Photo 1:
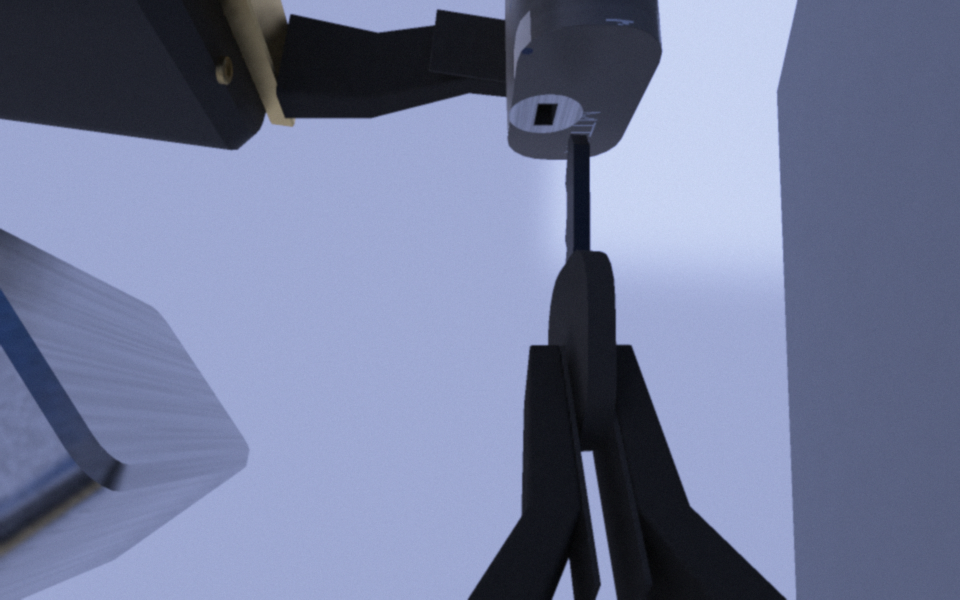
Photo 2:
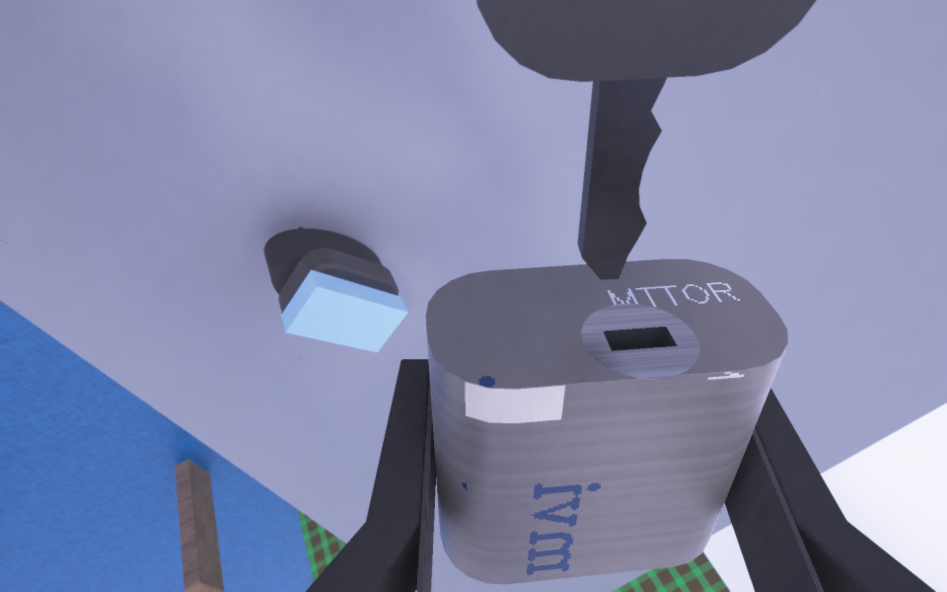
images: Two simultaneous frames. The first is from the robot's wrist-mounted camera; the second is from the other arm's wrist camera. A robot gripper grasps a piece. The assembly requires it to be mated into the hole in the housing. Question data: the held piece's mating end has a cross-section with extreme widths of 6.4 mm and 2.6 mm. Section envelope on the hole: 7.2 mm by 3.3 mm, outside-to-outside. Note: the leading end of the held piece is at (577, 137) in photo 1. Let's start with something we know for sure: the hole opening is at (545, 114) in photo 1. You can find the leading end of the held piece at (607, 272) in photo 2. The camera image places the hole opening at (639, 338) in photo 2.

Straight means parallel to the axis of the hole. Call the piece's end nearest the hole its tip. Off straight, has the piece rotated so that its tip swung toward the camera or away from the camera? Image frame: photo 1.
Away from the camera

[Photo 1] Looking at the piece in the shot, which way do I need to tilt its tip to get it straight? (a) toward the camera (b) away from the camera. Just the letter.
a

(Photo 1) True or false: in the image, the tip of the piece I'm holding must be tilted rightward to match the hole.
False

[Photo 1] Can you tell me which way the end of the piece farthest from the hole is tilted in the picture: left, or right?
Left

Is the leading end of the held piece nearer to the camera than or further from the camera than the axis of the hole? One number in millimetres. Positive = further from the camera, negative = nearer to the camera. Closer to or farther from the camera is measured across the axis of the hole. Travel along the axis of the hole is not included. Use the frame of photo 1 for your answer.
-2.2

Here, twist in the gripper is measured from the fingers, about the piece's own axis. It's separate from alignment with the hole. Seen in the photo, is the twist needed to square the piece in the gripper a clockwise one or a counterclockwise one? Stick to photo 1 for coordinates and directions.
It's a counterclockwise twist.

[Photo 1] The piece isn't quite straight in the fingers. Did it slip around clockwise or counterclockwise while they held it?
It slipped around clockwise, 3 degrees.

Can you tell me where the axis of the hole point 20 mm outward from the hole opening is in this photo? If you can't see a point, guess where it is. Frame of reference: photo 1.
(549, 227)

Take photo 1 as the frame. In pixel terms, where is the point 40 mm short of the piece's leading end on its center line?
(576, 385)

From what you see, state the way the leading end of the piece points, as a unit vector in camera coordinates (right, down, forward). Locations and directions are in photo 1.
[0.05, -0.96, 0.26]

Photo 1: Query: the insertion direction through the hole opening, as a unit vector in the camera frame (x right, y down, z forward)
[0.00, -0.97, 0.23]

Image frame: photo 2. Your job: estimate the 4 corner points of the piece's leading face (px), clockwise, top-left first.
(595, 265), (613, 264), (618, 278), (600, 279)

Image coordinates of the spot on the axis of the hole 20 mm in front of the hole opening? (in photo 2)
(675, 166)

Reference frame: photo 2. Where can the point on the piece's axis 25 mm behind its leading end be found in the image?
(640, 28)

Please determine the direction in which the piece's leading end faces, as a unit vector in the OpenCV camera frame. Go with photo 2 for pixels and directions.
[0.04, 0.77, 0.63]

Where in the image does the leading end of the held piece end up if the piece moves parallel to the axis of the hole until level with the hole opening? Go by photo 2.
(600, 314)

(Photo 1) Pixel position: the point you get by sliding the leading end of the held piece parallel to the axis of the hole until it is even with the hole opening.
(575, 105)
